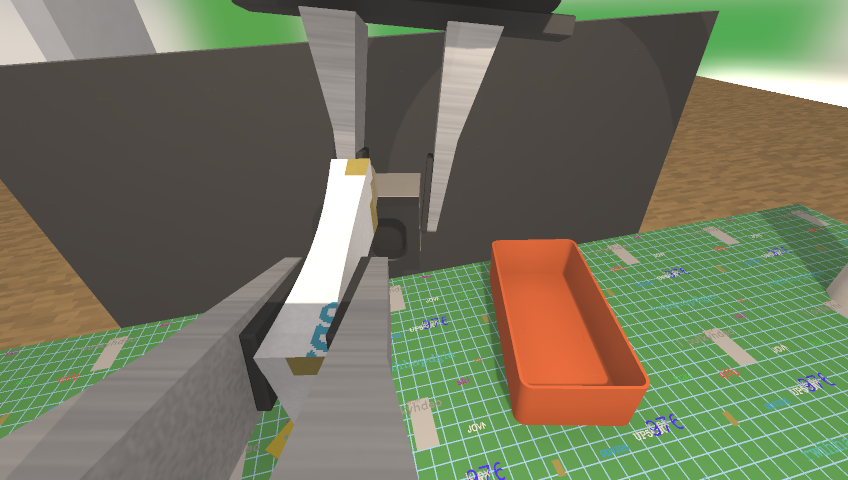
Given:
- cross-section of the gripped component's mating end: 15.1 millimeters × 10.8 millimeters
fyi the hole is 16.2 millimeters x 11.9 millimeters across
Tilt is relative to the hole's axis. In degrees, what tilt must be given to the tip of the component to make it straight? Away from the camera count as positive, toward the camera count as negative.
+8.0°
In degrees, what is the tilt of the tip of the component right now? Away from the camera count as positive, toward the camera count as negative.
-8.0°
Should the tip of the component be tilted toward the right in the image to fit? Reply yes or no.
yes
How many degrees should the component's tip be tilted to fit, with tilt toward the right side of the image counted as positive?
4.3°
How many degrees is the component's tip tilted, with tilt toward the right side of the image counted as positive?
-4.3°
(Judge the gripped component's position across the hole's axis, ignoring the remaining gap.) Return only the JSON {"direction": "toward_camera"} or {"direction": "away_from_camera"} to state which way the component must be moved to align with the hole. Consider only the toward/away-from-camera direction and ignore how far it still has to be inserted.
{"direction": "away_from_camera"}
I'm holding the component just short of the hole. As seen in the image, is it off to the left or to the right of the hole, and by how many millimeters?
To the left, 13.9 mm
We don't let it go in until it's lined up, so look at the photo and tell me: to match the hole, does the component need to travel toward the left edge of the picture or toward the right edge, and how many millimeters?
Toward the right edge, 13.9 mm
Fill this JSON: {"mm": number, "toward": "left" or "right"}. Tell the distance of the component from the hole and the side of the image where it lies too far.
{"mm": 13.9, "toward": "left"}
